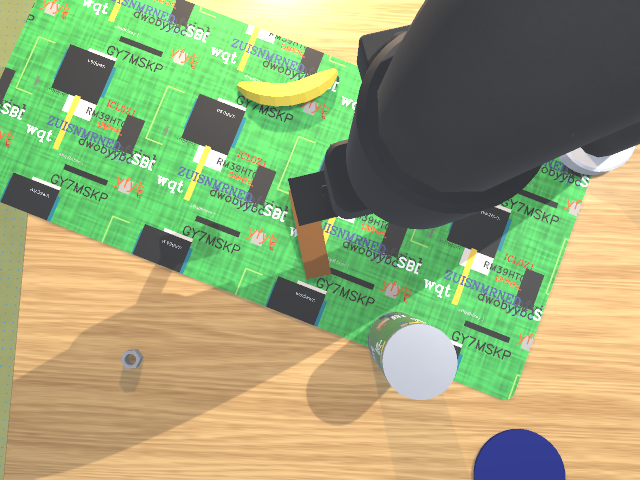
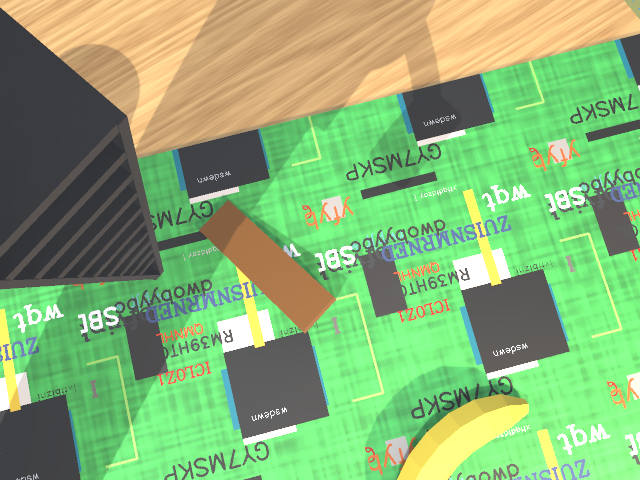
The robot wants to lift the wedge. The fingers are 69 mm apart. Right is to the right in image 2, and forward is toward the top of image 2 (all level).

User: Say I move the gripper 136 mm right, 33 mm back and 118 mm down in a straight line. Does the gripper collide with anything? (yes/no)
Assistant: no
